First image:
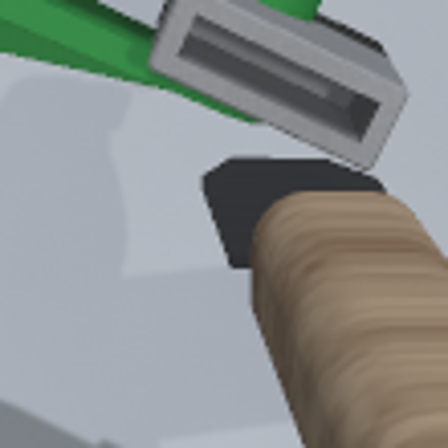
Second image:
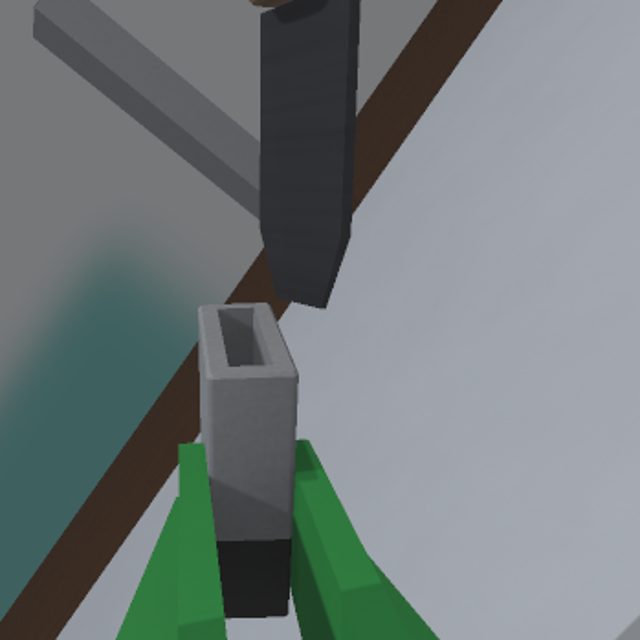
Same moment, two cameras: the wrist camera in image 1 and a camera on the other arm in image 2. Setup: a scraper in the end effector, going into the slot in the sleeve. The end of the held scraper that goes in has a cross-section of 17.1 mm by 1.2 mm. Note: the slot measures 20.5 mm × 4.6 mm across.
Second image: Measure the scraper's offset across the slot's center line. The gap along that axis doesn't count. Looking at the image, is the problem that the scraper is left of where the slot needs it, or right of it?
It's right of it.

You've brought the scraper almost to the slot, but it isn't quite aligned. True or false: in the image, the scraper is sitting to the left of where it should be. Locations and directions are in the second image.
False

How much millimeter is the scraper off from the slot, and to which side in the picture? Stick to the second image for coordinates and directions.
6.5 mm to the right

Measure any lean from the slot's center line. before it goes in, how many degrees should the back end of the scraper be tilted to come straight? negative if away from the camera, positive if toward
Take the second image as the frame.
+7°

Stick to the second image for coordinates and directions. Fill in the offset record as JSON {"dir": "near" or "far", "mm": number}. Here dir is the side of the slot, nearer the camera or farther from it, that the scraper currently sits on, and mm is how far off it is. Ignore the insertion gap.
{"dir": "far", "mm": 4.0}

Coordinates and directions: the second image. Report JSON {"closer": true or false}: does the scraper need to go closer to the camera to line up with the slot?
{"closer": true}

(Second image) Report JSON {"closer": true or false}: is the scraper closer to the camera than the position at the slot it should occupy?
{"closer": false}
